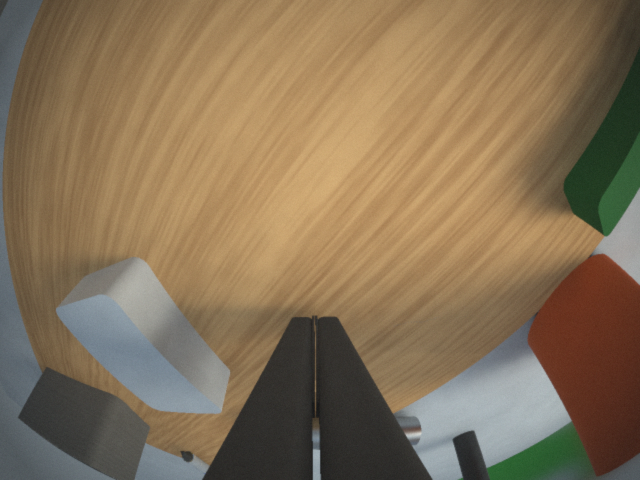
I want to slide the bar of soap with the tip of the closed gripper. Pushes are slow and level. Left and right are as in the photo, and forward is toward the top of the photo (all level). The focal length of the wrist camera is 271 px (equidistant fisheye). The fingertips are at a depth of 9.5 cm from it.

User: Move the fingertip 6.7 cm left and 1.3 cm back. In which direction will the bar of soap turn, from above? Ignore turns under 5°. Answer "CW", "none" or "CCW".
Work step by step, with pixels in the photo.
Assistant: The push goes from [314, 326] to [163, 337].
In the photo, it goes mostly left.
The center of mass is at [144, 349]. Projected to the push's height, it's at [149, 341].
The push's line passes through the center of mass.
Pushing left, through the center of mass, slides it with almost no turn.
Answer: none

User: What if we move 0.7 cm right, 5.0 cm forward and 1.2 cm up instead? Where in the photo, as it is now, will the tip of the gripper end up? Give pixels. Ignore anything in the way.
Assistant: [343, 212]

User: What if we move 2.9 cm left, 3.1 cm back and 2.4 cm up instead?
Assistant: [243, 416]

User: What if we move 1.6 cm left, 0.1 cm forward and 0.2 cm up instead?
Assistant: [271, 327]
